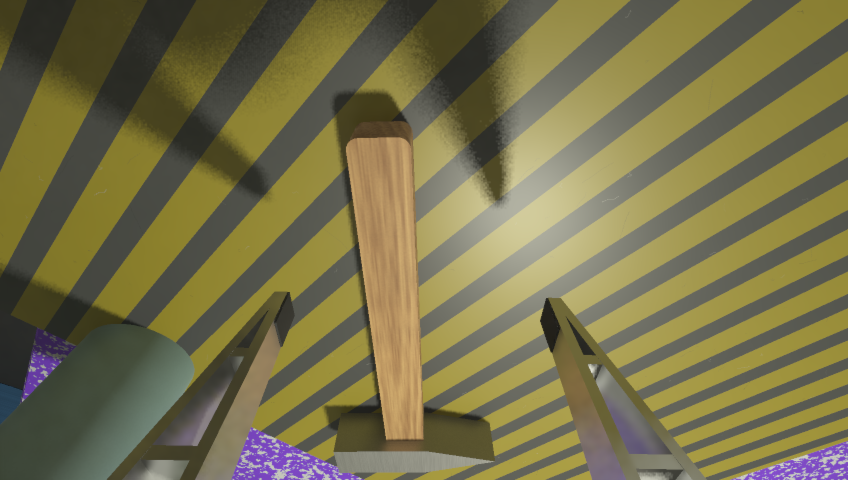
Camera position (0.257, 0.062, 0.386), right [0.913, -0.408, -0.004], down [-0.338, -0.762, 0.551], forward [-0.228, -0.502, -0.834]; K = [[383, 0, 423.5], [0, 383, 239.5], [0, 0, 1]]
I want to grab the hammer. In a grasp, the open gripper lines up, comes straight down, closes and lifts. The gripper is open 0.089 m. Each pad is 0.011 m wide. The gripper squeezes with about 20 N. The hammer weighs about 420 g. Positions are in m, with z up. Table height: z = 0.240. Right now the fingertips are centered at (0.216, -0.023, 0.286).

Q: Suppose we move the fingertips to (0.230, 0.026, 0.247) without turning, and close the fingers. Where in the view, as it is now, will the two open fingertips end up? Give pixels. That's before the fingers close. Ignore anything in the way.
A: (276, 128) and (519, 135)

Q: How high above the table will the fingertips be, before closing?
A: 0.007 m

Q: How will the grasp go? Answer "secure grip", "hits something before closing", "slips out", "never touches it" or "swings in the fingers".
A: swings in the fingers

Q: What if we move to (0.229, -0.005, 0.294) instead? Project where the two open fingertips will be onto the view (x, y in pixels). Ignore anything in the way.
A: (284, 269) and (576, 276)

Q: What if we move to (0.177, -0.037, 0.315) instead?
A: (191, 428) and (459, 434)
